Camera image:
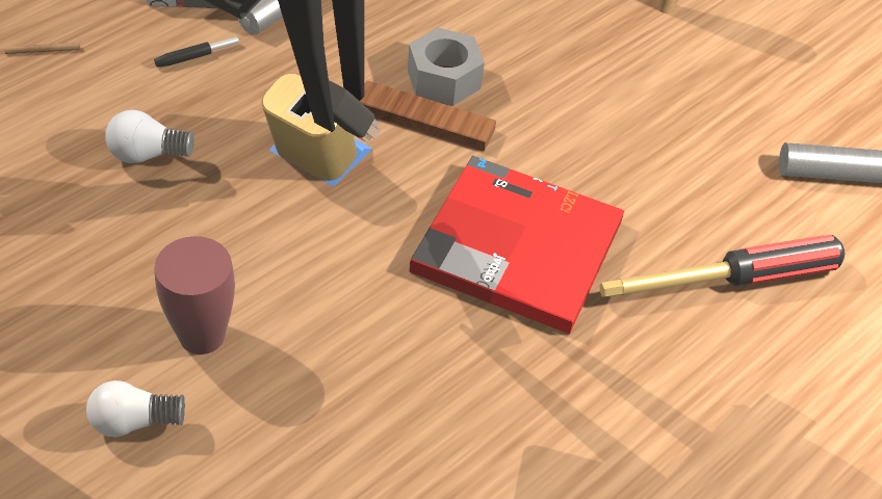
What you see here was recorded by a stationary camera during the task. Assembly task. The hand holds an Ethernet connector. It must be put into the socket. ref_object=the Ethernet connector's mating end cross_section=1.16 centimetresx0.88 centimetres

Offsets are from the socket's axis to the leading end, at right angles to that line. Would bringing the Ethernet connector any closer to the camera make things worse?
Yes
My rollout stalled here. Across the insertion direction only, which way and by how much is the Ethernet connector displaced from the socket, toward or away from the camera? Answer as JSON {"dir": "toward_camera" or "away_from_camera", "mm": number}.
{"dir": "toward_camera", "mm": 31.2}
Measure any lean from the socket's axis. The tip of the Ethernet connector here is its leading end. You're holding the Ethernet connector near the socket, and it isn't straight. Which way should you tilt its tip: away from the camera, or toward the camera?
toward
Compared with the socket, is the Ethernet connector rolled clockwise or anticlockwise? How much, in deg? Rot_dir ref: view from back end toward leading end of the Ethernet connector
0 deg
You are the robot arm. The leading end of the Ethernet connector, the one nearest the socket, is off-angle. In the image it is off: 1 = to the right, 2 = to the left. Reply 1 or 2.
1
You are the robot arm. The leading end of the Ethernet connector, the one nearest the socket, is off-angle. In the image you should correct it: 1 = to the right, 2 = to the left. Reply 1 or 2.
2
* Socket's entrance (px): (302,105)
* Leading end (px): (369,130)
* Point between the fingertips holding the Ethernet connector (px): (339,111)
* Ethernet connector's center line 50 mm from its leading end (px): (334,100)
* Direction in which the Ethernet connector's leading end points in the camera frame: [0.26, 0.18, 0.95]
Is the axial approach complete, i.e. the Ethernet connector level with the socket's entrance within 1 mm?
No
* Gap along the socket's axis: 10.1 mm
